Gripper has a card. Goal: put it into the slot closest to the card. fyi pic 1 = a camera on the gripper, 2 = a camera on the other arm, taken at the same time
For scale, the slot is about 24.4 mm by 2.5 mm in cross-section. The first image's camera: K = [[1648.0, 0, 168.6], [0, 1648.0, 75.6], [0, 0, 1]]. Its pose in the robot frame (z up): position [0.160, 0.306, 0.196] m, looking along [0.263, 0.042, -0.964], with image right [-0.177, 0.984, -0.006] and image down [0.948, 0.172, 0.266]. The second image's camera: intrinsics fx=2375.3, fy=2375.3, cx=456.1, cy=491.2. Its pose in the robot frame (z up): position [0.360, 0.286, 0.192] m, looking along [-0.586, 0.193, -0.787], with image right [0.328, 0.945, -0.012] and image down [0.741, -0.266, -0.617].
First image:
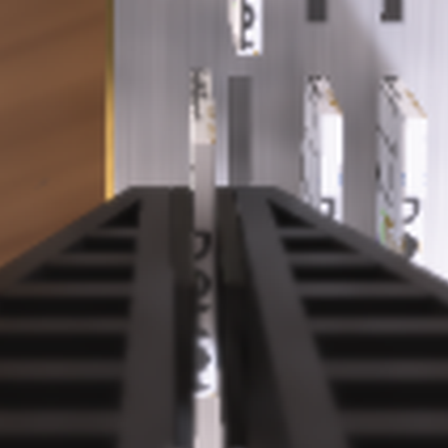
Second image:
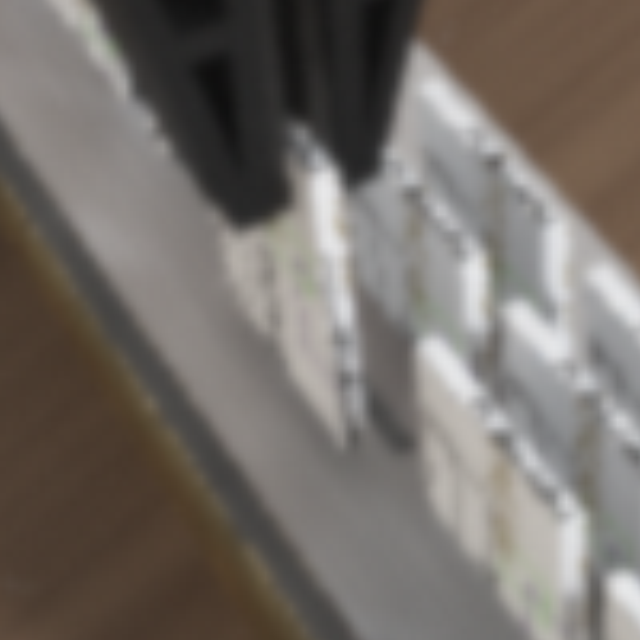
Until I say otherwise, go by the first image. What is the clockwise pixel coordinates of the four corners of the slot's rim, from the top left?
(229, 75), (251, 75), (249, 289), (227, 289)
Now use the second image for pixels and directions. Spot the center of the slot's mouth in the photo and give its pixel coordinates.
(346, 371)
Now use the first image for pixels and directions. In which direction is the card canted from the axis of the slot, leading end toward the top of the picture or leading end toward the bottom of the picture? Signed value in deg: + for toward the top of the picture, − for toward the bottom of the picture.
+1
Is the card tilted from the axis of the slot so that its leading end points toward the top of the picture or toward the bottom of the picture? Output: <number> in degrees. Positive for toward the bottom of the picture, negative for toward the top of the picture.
-1
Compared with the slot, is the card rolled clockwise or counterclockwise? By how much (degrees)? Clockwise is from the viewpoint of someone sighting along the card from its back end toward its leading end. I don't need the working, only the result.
0°
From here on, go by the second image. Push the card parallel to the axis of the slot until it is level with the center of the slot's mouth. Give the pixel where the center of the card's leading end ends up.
(298, 380)
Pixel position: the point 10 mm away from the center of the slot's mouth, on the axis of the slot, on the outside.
(336, 293)
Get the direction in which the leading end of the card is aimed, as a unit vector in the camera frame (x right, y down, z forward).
[0.05, 0.66, 0.75]
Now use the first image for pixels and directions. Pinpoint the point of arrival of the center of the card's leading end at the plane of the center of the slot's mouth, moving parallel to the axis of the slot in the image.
(199, 172)
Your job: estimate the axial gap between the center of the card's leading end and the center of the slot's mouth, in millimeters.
2 mm
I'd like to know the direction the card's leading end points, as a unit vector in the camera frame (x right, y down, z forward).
[0.01, -0.20, 0.98]
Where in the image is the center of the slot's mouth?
(239, 184)
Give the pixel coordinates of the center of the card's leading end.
(199, 177)
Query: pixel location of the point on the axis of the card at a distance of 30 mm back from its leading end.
(203, 263)
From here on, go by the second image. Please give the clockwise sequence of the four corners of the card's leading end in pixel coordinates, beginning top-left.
(230, 292), (249, 284), (365, 440), (345, 449)
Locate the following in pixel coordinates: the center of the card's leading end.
(295, 364)
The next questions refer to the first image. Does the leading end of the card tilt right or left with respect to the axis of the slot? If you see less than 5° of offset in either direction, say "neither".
neither
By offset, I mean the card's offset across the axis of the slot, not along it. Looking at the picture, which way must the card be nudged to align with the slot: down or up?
Down
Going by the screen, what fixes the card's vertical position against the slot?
Bring it lower
